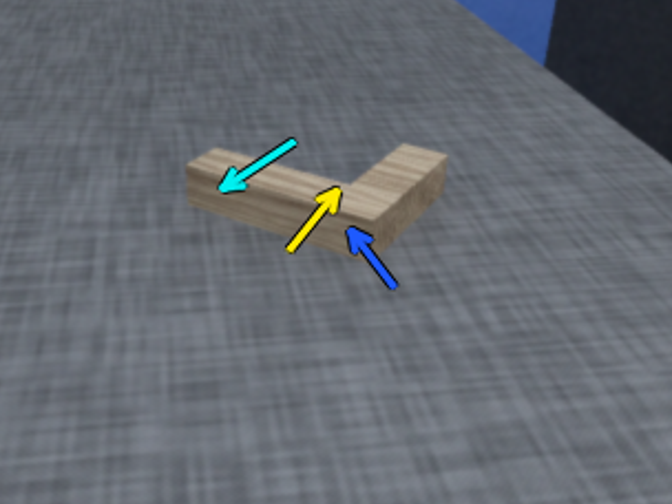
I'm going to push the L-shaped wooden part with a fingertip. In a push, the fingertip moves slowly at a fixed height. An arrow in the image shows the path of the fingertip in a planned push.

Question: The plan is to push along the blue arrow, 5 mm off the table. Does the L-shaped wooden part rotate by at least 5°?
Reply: No
